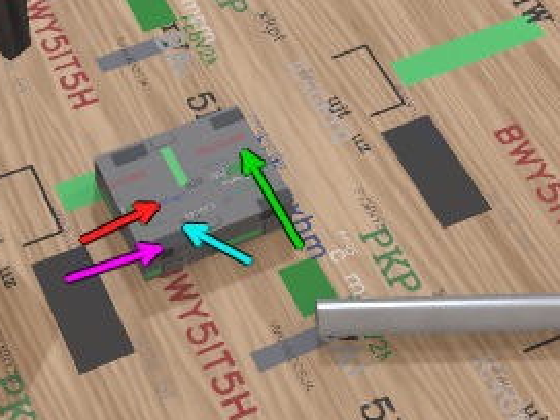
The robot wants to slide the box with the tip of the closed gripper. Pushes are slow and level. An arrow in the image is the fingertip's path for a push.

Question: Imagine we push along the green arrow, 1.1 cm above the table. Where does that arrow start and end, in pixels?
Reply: From (299, 245) to (245, 154)

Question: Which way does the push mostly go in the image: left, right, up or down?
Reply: up

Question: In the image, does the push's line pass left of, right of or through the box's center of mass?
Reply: Right of it

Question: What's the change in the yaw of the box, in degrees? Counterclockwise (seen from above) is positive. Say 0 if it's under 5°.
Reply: 46
